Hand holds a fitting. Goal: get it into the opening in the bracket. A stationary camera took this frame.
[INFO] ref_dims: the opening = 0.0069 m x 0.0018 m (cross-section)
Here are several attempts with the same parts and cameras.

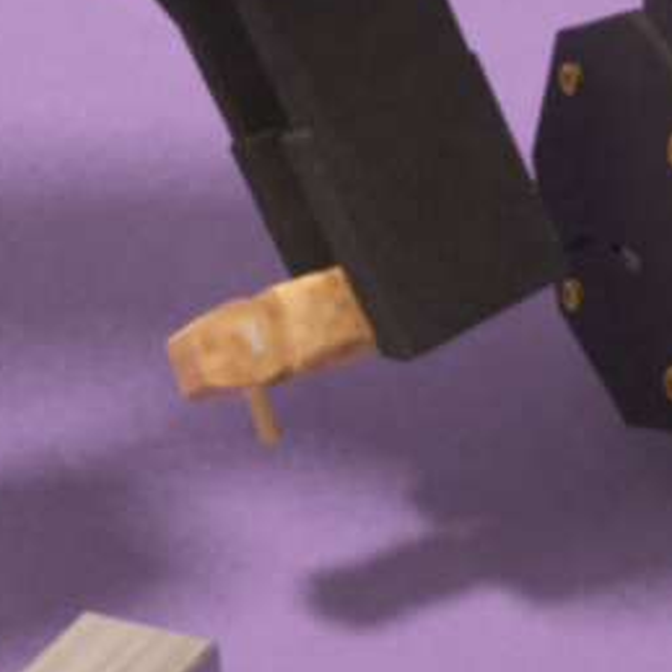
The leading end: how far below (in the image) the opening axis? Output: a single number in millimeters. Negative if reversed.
-2.8
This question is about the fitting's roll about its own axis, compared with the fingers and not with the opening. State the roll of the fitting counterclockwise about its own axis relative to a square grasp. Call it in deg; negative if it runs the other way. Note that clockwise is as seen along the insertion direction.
13
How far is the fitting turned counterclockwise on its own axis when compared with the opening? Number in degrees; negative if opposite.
34
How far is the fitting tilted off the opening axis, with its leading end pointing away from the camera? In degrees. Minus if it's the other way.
7
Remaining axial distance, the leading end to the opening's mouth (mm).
5.7 mm

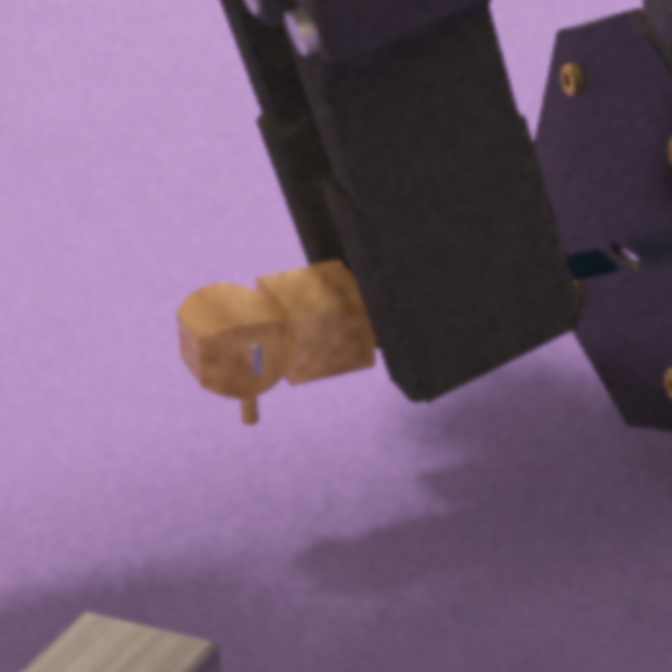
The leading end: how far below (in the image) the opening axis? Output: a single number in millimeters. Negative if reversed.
0.0
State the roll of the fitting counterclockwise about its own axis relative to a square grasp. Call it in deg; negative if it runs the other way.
0
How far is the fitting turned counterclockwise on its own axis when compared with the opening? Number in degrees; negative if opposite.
0
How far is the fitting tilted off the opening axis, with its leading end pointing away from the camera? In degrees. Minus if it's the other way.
0
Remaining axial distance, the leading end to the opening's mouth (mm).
2.3 mm
